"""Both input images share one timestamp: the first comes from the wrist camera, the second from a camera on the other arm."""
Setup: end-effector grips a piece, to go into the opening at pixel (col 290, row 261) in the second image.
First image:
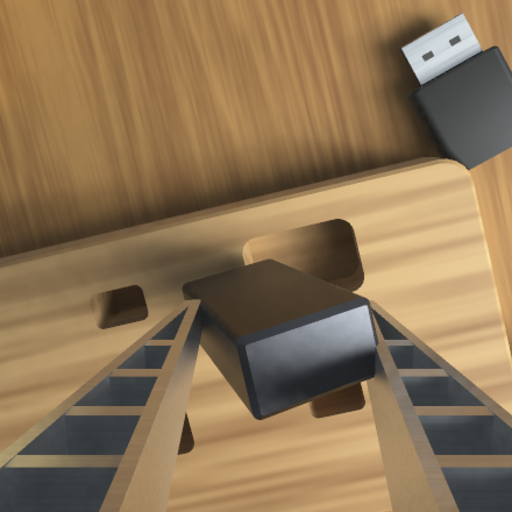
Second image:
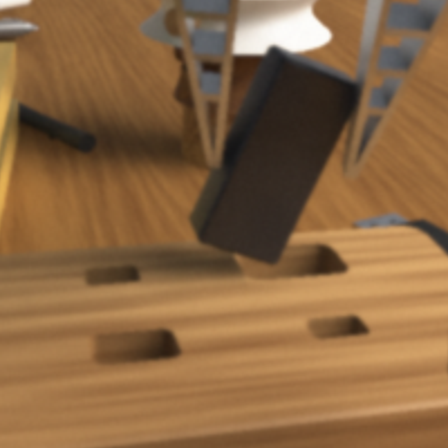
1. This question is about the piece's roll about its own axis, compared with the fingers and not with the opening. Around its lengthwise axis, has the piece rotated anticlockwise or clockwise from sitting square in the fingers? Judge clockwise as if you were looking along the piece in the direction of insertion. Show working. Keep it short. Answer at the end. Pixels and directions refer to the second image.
Across its leading end, its midline runs from (194, 232) to (266, 255)
Square in the fingers, that would run from (193, 229) to (267, 259)
So it's rolled about 13° anticlockwise
Answer: anticlockwise
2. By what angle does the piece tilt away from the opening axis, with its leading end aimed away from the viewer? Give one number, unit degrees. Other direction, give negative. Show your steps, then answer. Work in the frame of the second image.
If it were straight, the piece would be seen about 65° from end-on
It's seen about 71° from end-on
Its tail end leans 71 - 65 = 6° away from the viewer, so its leading end points toward the viewer
Answer: -6
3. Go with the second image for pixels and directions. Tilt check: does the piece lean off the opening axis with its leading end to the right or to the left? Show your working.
Leading end at (231, 244)
30 mm back along its center line: (293, 114)
If it were straight, that would be at (237, 104)
The difference has a component of 55.9 px to the right
At about 5.12 px/mm, that's 55.9 / 5.12 = 10.9 mm
Its tail end leans asin(10.9 / 30) = 21° that way, so its leading end points to the left
Answer: left
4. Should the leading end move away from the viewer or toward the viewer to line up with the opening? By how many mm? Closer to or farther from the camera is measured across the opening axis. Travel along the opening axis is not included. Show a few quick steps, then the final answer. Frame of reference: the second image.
The second image: leading end at (231, 244), opening at (290, 261)
The first image: leading end at (233, 297), opening at (303, 265)
Let g be the gap along the axis, d the offset away from the second image's camera, and s the offset to the right in the second image
s ≈ -12.7 mm
In the second image it looks 2.5 mm out along the axis: 0.9 g + 0.44 d + 0.01 s = 2.5
In the first image it looks 6.7 mm out along the axis: 0.21 g - 0.98 d + 0.03 s = 6.7
Solving: g = 5.8 mm, d = -6.0 mm
Answer: away, 6.0 mm
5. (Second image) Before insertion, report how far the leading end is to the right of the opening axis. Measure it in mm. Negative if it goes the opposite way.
-12.7
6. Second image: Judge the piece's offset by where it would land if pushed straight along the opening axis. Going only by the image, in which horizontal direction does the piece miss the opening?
Leftward
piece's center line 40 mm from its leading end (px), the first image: (313, 357)
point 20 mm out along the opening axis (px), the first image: (302, 290)
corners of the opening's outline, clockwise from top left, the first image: (239, 241), (350, 215), (367, 288), (257, 313)
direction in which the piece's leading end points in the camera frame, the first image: [-0.32, -0.03, 0.95]
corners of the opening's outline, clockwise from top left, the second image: (230, 249), (328, 242), (353, 273), (249, 281)
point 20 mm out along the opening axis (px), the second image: (297, 173)
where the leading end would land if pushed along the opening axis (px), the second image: (229, 270)
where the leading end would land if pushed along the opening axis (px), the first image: (237, 289)
